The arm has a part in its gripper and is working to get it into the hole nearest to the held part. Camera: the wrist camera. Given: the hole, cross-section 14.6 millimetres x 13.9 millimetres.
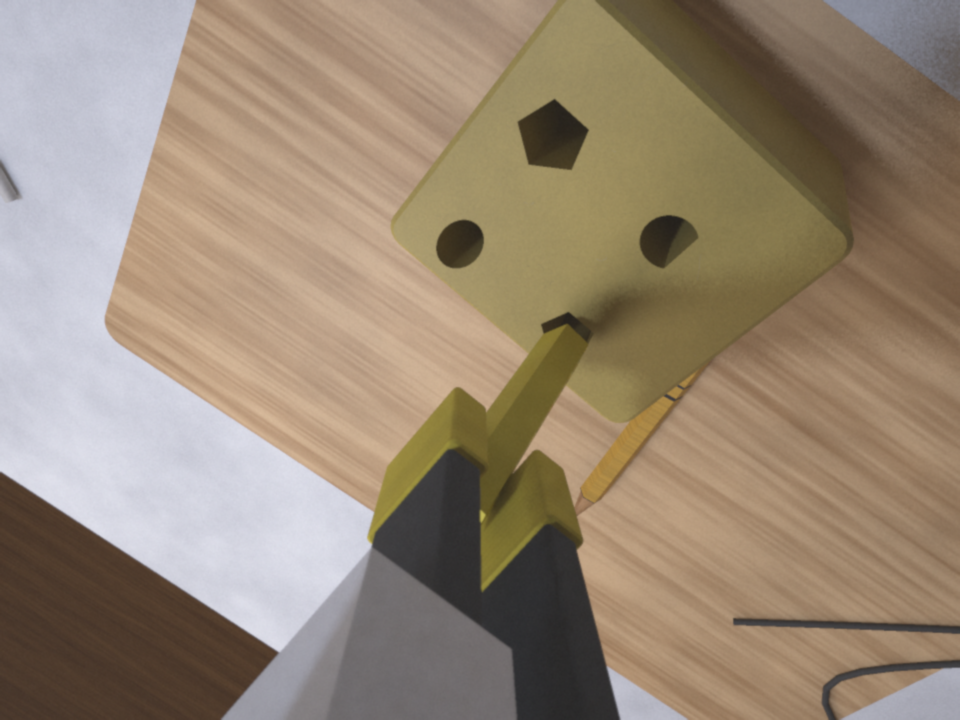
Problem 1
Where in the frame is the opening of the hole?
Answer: (566, 336)

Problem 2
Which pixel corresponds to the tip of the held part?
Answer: (564, 346)

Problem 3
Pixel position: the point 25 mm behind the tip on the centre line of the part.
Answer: (534, 391)

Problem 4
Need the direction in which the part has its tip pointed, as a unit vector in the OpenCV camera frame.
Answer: [0.38, -0.45, 0.81]

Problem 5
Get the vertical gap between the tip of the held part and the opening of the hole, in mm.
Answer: 6.8

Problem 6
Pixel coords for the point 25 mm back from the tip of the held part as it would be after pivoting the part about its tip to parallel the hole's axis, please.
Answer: (542, 399)

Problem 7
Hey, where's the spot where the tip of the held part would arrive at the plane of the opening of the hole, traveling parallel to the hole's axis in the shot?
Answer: (570, 333)

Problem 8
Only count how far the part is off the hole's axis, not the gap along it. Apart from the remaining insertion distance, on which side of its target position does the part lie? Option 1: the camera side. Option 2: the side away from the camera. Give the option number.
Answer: 1

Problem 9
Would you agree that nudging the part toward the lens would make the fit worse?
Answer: Yes

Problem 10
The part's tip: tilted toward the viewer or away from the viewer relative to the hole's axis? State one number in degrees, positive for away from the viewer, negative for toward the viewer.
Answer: 3

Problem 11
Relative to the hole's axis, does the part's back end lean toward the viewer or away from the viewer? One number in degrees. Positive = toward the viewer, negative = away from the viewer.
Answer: 3

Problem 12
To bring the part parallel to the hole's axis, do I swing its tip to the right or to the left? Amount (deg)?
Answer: 5 degrees left
